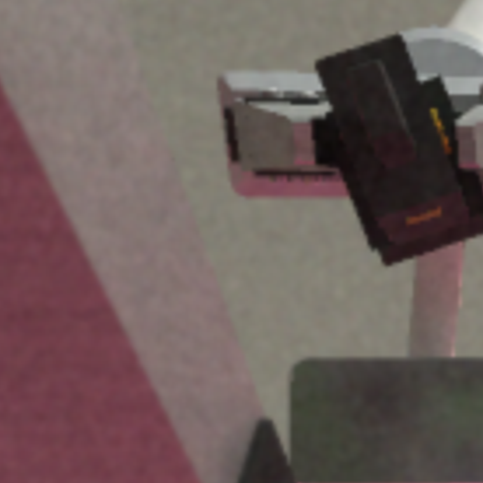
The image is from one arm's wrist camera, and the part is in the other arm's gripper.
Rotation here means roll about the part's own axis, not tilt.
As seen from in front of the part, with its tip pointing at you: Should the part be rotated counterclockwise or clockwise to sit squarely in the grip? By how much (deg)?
Clockwise, 19°

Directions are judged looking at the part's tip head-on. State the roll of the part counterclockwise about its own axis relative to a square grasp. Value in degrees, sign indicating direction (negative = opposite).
19

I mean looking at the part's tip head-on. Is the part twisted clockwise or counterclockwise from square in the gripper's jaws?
Counterclockwise
